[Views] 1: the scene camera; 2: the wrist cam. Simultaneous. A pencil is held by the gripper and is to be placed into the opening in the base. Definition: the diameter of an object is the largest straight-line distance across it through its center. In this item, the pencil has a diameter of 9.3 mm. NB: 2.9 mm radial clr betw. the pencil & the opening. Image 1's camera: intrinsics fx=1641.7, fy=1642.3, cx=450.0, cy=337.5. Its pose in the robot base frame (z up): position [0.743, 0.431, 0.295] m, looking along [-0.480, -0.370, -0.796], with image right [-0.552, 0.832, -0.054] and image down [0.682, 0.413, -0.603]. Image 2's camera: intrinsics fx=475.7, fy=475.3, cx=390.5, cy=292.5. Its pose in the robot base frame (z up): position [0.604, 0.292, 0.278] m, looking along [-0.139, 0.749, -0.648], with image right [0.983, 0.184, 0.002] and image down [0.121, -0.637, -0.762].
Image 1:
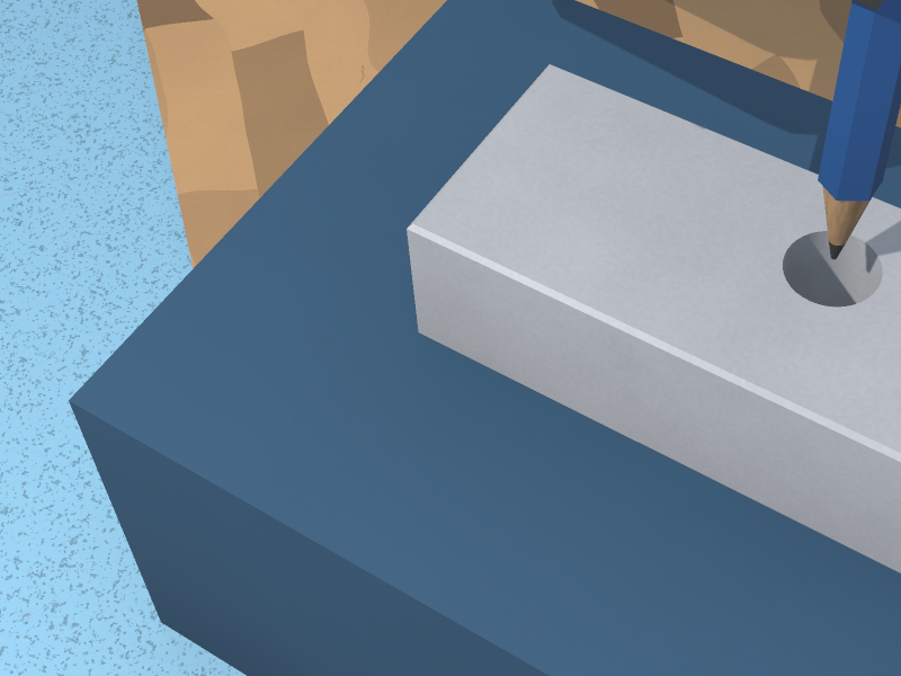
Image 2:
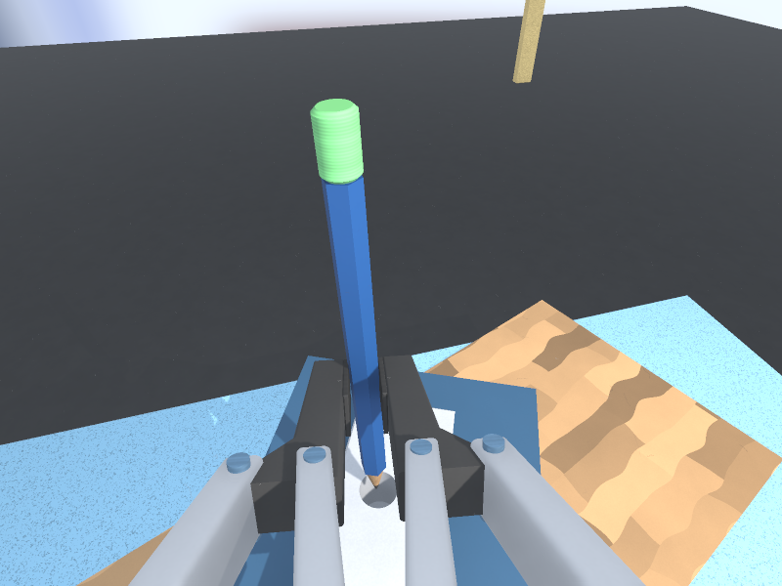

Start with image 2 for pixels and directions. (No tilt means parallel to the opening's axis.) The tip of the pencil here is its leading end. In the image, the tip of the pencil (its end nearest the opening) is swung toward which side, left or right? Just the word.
right
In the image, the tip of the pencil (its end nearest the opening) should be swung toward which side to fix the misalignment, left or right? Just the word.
left
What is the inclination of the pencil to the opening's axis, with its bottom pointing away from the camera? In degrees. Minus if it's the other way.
0
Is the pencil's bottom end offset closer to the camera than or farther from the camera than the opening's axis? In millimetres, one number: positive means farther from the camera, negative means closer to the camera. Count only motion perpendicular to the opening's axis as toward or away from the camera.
-0.2
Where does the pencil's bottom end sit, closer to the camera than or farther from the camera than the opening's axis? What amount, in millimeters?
0.2 mm closer
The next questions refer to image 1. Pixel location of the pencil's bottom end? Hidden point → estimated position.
(833, 257)
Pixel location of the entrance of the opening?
(832, 268)
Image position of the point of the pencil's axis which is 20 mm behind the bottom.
(853, 164)
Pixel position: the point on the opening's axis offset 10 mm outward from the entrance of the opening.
(841, 225)
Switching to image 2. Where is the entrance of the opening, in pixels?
(378, 489)
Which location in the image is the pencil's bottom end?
(376, 487)
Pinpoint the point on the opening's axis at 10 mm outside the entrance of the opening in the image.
(378, 476)
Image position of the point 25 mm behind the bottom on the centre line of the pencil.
(372, 452)
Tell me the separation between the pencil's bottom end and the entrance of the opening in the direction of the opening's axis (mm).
1.6
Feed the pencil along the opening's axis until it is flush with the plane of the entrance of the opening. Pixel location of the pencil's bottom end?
(376, 489)
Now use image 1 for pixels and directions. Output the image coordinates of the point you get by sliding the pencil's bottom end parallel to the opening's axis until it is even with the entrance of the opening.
(832, 264)
